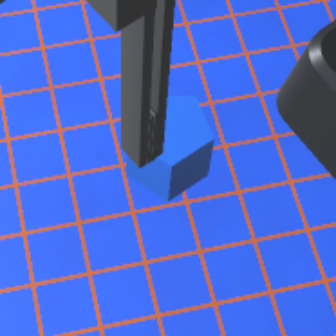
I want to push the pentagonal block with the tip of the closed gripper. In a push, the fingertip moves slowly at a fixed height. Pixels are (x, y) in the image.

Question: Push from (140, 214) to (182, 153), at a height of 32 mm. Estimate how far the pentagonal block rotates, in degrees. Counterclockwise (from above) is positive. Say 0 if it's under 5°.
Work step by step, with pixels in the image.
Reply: In the image, it goes mostly up.
The center of mass is at (168, 145). Projected to the push's height, it's at (169, 137).
The push's line passes right of the center of mass.
Pushing up, right of the center of mass, turns it counterclockwise.
Answer: 25
